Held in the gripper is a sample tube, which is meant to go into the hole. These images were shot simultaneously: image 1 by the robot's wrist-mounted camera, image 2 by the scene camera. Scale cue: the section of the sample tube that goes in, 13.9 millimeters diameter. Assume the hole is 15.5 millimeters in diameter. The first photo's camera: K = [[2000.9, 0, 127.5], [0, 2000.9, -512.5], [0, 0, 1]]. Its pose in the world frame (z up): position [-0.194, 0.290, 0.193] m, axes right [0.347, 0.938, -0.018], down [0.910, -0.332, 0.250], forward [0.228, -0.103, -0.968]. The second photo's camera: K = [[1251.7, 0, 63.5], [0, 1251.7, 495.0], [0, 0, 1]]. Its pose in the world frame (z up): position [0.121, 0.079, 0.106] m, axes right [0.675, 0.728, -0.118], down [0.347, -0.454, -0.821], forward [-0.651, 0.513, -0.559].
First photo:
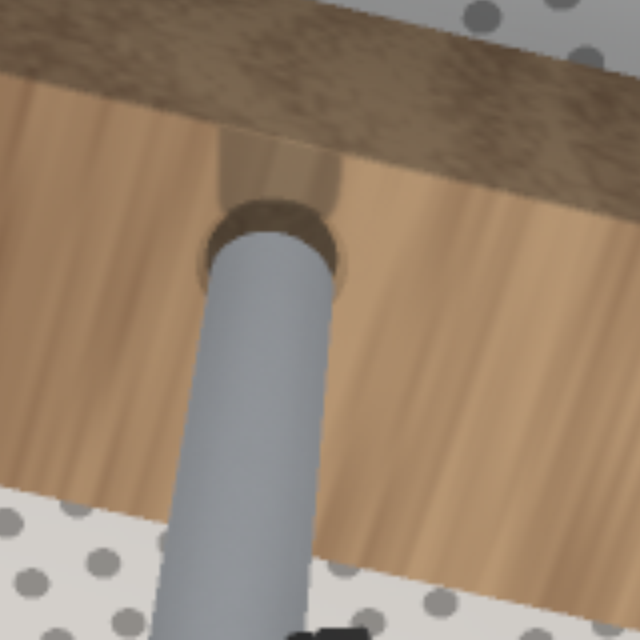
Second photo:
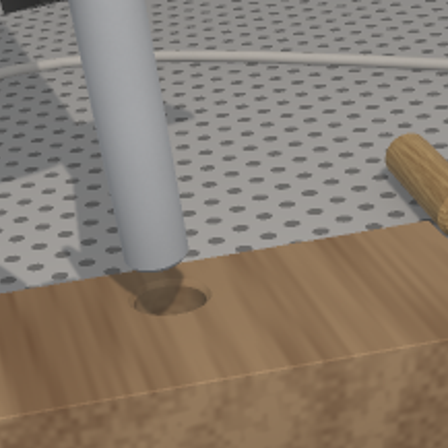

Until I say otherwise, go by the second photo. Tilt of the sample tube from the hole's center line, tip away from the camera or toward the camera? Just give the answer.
away

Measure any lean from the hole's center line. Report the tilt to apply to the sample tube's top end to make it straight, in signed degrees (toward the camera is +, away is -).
-6.5°

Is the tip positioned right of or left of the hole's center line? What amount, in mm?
2 mm left

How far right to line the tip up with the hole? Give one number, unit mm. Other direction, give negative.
2

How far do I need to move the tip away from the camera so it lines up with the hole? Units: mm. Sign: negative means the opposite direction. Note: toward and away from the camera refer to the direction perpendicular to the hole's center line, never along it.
-3

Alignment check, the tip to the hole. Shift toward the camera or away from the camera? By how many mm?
3 mm toward

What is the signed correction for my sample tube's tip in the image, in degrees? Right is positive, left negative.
-5.6°

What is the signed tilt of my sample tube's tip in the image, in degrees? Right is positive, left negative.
5.6°
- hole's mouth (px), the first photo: [272, 265]
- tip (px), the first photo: [272, 278]
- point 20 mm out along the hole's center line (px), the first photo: [281, 381]
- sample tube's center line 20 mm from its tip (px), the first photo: [255, 409]
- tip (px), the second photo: [156, 256]
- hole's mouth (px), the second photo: [169, 296]
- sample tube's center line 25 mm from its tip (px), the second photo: [135, 148]
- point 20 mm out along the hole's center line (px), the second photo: [162, 207]
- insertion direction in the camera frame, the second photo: [0.12, 0.82, 0.56]
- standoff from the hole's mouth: 8 mm
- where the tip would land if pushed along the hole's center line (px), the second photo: [159, 290]
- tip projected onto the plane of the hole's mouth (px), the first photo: [268, 235]
